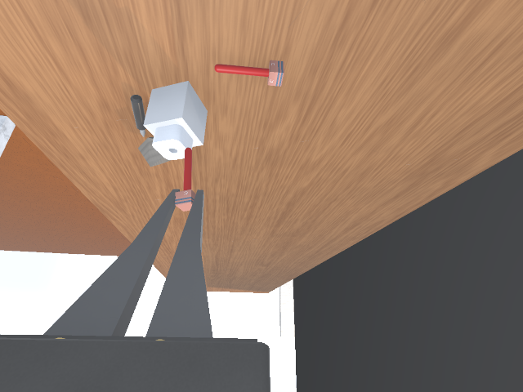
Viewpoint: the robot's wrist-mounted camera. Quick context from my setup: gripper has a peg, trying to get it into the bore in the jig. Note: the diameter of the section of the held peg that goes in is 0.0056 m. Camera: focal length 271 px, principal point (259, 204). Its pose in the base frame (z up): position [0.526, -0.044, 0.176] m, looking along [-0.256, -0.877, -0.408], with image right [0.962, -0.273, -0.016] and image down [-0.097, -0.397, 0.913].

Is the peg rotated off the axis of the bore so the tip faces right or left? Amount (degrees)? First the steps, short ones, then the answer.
Tip at (188, 148)
50 mm back along its center line: (186, 207)
If it were straight, that would be at (179, 207)
The difference has a component of 7.1 px right
At about 1.49 px/mm, that's 7.1 / 1.49 = 4.8 mm
Its back end leans asin(4.8 / 50) = 6° that way, so its tip points left
So: Left, 6 deg
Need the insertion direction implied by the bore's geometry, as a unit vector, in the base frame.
[0.00, 0.00, -1.00]
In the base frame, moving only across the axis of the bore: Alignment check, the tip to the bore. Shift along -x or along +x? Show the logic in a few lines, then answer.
Move right ≈ -10.9 mm, along [0.81, -0.59, 0.00]
Move farther from the camera ≈ 8.8 mm, along [-0.59, -0.81, 0.00]
x: -10.9 × 0.81 + 8.8 × -0.59 = -14.0 mm
So: -x
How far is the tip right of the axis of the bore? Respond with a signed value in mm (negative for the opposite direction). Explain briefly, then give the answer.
Tip at (188, 148), bore at (173, 151)
Gap along the axis ≈ 0.2 mm
Pushed straight in, it lands at (188, 148)
Its miss has a component of 14.7 px right
Scale that way ≈ 1.35 px/mm
Offset = 14.7 / 1.35 = 10.9 mm
So: +10.9
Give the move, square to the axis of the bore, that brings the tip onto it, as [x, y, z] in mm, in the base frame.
[-14.0, -0.7, 0.0]
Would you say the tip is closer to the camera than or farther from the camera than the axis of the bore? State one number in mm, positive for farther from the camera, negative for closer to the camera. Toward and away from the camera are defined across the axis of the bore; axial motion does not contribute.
-8.8
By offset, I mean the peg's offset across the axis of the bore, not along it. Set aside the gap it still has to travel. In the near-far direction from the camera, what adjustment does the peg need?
Move it farther from the camera.
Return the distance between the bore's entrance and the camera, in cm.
22.8 cm
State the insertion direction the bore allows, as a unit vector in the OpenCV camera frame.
[0.02, -0.91, 0.41]
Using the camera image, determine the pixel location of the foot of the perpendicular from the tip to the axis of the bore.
(173, 151)
